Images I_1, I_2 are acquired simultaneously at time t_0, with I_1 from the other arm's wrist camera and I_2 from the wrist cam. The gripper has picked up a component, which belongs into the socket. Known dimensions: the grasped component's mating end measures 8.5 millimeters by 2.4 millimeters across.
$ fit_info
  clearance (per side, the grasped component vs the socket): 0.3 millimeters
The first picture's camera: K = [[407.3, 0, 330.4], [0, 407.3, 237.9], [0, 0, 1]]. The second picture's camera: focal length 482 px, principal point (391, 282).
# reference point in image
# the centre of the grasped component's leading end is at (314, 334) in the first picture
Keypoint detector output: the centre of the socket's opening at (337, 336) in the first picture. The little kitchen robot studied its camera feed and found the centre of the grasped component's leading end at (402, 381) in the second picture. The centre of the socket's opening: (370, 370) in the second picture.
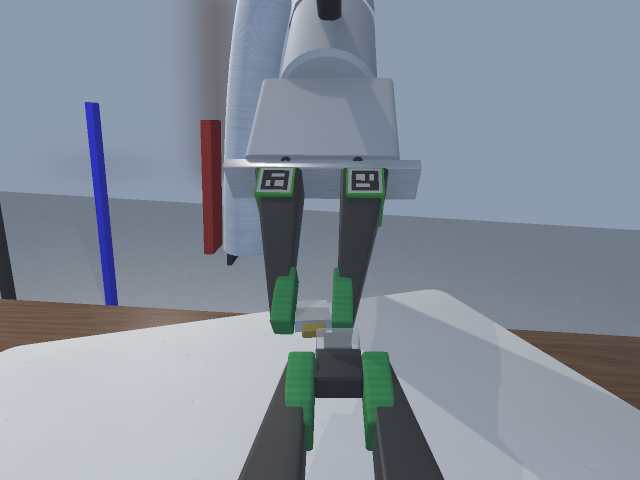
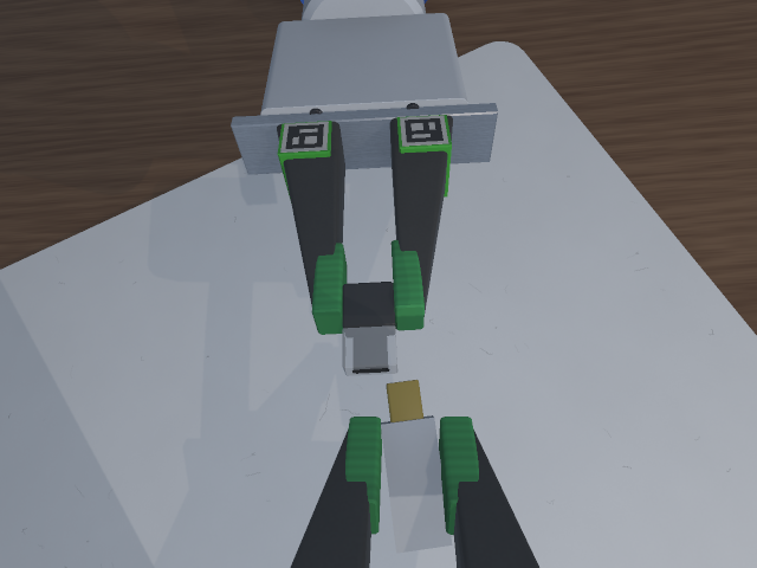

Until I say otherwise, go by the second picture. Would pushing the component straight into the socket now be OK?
No. Swing the component's rear end 4.9° to the left and 17.8° toward the viewer, pivoting on its leading end. Move the component 8 mm to the left and 1 mm toward the viewer. Then slide it straight in.
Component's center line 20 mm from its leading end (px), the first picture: (312, 317)
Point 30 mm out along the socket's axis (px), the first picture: (336, 291)
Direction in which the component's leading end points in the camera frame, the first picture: [0.08, 0.09, -0.99]
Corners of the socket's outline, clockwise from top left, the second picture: (352, 370), (388, 368), (388, 371), (353, 373)
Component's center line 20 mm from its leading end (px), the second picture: (412, 462)
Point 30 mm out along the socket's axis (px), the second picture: (374, 498)
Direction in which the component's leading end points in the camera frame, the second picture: [-0.13, -0.98, 0.16]
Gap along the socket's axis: 3 mm
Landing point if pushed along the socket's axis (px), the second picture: (401, 370)
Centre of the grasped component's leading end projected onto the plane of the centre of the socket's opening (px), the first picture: (314, 339)
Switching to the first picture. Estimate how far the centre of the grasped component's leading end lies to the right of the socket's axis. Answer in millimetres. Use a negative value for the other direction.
-8
